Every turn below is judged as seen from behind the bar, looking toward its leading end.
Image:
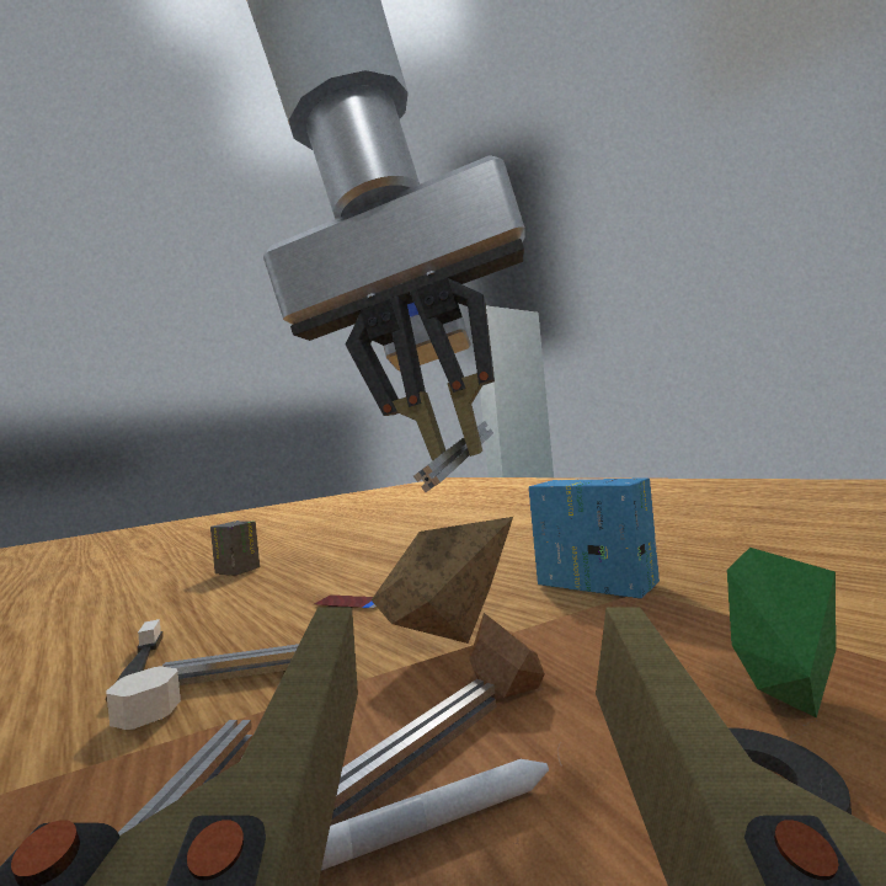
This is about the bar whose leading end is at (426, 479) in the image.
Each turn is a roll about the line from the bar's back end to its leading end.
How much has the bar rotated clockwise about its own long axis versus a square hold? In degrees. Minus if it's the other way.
+19
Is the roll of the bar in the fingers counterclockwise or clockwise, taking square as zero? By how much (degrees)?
19° clockwise
